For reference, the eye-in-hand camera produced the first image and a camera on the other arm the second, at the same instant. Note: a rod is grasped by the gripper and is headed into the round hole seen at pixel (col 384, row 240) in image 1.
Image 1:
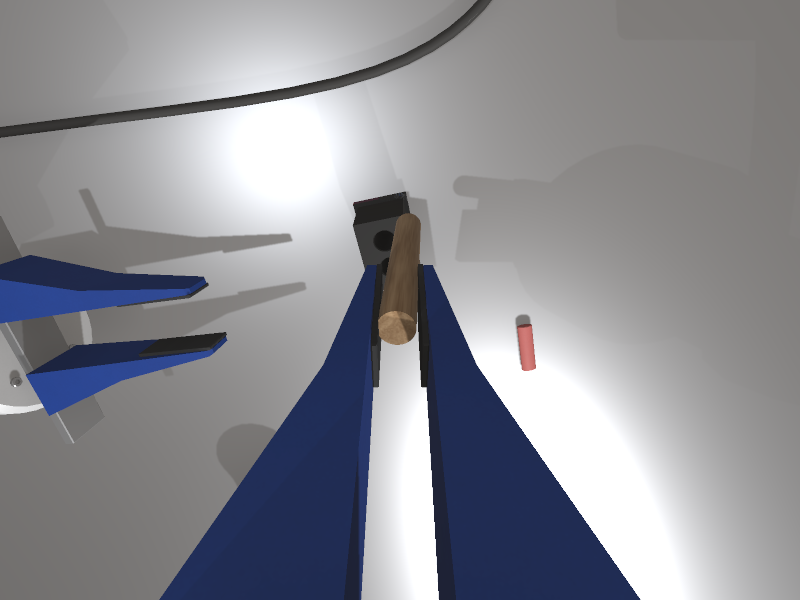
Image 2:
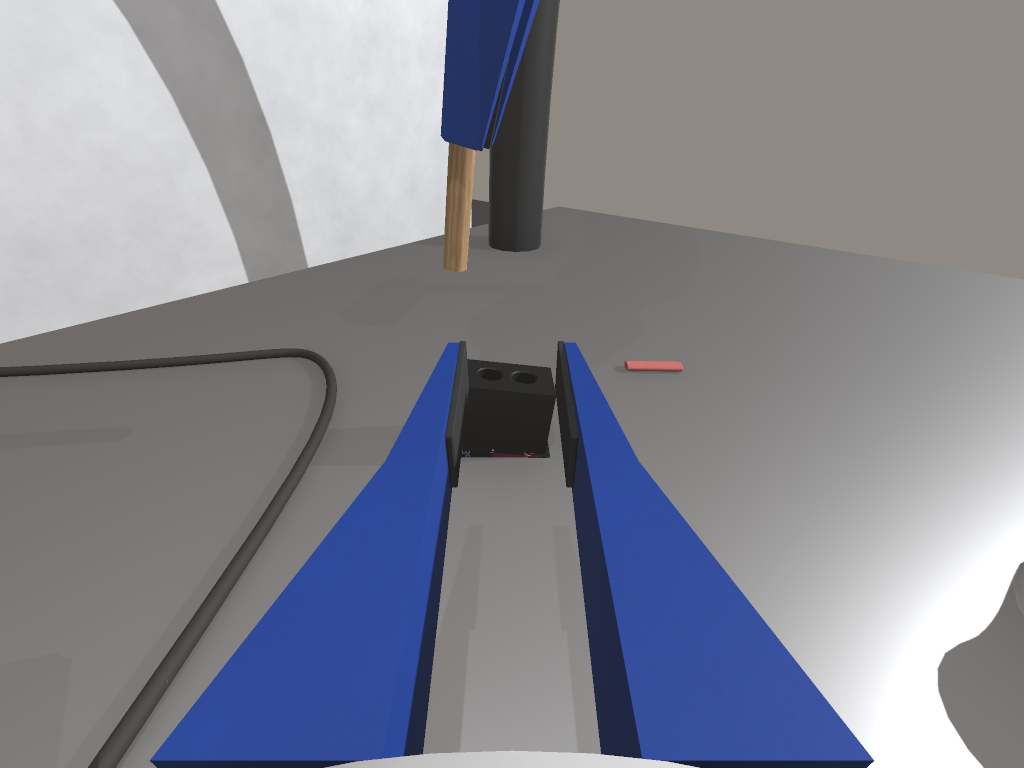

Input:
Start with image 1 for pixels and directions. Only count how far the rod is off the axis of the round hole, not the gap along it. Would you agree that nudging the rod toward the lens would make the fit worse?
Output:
Yes
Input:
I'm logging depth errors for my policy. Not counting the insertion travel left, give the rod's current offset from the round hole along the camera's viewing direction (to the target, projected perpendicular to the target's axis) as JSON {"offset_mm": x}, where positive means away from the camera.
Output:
{"offset_mm": -24.9}
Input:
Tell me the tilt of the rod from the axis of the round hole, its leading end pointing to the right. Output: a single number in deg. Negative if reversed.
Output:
+3
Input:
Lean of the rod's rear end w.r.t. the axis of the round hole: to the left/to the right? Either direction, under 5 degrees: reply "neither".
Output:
neither
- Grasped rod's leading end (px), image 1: [408, 225]
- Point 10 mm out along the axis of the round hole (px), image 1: [384, 247]
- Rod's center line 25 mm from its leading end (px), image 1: [406, 246]
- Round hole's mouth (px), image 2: [490, 373]
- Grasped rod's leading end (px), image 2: [454, 267]
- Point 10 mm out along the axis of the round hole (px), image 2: [492, 354]
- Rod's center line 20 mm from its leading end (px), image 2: [457, 223]
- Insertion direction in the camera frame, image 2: [-0.13, 0.87, 0.48]
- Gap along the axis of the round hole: 43.9 mm
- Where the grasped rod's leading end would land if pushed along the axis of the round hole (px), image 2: [448, 353]
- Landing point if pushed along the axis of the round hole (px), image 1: [407, 197]
